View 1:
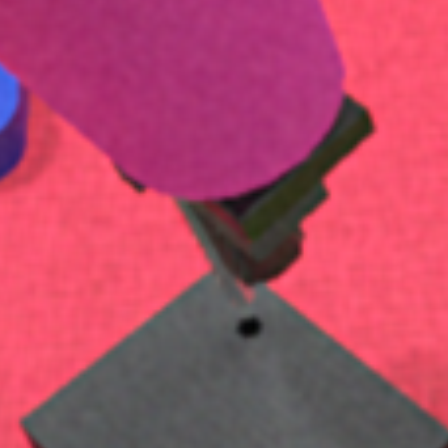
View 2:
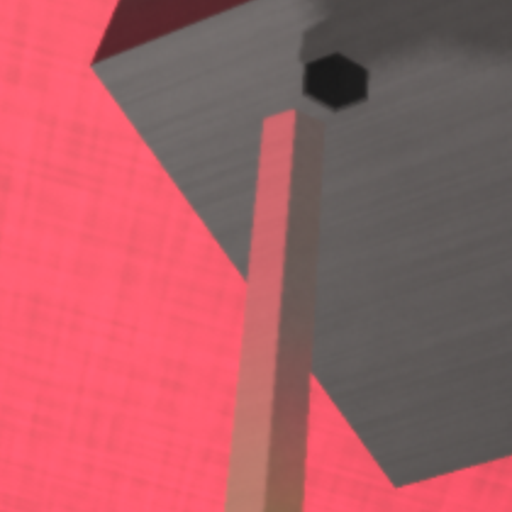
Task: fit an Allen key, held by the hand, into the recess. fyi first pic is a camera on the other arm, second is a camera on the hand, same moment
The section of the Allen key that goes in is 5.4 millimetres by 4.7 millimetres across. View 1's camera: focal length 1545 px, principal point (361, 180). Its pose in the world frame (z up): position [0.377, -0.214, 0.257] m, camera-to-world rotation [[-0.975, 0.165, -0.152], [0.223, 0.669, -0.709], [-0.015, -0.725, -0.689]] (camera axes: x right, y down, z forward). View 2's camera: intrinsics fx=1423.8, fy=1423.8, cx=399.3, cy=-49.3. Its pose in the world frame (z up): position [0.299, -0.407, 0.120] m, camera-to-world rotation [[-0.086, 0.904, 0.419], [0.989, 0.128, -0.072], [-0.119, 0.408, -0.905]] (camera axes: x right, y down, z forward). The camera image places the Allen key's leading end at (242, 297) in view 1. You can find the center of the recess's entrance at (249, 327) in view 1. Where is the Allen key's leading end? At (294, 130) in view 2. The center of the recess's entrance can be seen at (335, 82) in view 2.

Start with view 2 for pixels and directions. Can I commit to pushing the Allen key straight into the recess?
No. Swing the Allen key's rear end 5° left and 8° toward the camera, pivoting on its tip. Twist it 2° counterclockwise, as seen from its rear end. Shift the Allen key 2 mm right. Then slide it straight in.
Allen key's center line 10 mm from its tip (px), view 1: (227, 271)
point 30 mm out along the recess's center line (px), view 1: (224, 232)
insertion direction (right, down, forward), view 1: [0.10, 0.66, 0.74]
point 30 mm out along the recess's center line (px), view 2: (285, 364)
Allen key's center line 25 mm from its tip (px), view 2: (271, 419)
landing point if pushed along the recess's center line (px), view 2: (304, 79)
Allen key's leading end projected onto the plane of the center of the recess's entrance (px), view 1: (247, 317)

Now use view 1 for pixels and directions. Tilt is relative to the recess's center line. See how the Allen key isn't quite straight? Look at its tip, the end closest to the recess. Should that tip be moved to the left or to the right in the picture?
Left

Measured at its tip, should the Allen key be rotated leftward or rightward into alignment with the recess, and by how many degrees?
Leftward, 8°
